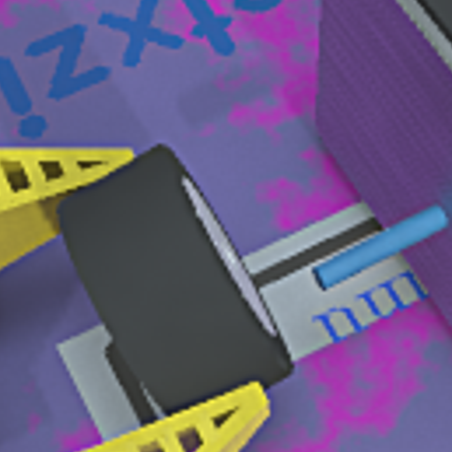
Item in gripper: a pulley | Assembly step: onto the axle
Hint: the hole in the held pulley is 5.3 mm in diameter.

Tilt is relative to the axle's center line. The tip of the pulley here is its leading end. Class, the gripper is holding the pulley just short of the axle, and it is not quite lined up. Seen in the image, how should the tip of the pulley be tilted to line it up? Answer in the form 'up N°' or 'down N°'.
down 3°

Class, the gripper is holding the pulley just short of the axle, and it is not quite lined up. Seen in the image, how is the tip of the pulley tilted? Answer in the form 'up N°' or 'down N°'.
up 3°

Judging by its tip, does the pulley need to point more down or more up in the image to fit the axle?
down

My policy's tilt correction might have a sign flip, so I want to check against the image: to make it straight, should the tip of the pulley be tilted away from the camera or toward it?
The tip should be tilted away from the camera.

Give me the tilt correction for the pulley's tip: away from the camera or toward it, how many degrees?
Away from the camera, 16°

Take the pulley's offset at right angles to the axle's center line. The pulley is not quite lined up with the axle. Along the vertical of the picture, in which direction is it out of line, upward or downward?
Upward

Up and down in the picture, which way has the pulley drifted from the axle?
Up

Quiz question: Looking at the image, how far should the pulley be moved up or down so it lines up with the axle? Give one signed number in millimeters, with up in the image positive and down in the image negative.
-10 mm
